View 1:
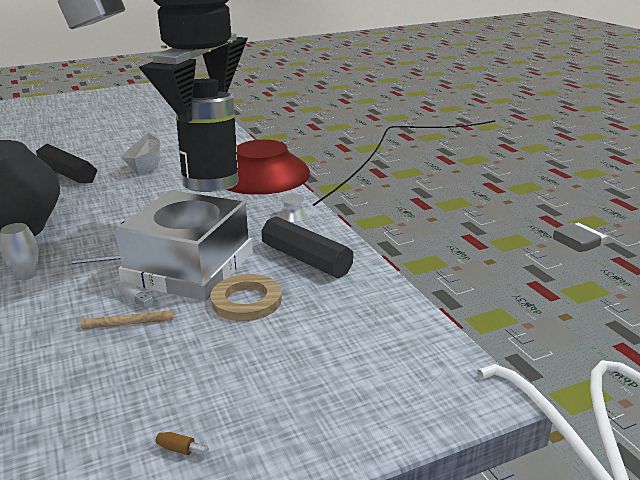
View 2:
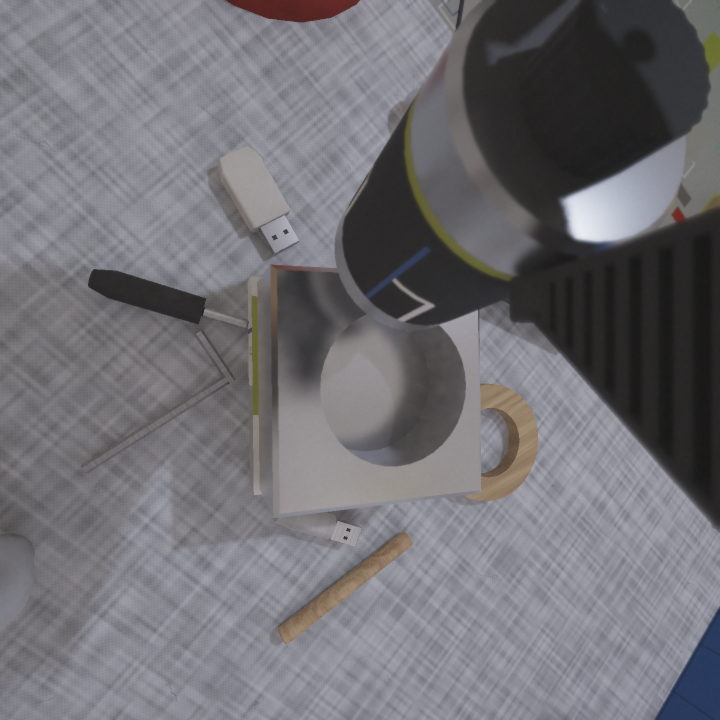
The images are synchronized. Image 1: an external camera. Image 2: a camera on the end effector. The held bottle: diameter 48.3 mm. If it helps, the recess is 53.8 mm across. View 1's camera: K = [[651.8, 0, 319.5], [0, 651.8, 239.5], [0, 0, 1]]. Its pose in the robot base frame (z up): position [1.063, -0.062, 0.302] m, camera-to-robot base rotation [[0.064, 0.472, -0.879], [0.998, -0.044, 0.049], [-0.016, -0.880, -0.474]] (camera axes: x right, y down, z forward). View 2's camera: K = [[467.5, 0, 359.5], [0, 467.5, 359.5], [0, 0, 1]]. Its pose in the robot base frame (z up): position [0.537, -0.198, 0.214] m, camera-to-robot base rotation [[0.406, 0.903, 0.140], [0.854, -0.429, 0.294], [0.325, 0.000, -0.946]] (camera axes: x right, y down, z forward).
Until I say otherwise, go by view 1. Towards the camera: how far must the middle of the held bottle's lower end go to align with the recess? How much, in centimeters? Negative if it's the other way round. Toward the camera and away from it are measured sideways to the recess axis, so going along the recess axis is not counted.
+3.56
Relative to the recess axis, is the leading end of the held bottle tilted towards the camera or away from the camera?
towards
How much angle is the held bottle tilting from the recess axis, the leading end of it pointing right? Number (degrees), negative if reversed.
-1
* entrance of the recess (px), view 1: [186, 214]
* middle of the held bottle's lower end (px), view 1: [210, 184]
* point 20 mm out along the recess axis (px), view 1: [184, 191]
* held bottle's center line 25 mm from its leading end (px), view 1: [208, 156]
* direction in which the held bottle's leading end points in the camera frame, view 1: [0.01, 0.93, 0.37]
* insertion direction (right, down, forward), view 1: [0.02, 0.88, 0.47]
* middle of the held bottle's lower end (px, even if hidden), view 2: [406, 257]
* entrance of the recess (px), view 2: [397, 387]
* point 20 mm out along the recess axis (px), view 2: [423, 391]
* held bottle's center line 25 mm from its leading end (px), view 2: [441, 228]
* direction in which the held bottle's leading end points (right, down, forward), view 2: [-0.28, 0.11, 0.95]
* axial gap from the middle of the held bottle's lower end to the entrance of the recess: 0.94 cm
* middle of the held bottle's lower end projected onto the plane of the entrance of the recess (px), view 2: [394, 263]
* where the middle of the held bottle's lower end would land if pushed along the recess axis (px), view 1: [211, 194]
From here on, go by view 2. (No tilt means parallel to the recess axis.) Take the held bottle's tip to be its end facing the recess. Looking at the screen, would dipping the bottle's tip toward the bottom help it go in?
No
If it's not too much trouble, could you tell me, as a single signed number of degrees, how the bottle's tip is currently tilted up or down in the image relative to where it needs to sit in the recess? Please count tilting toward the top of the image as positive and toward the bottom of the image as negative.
-6°
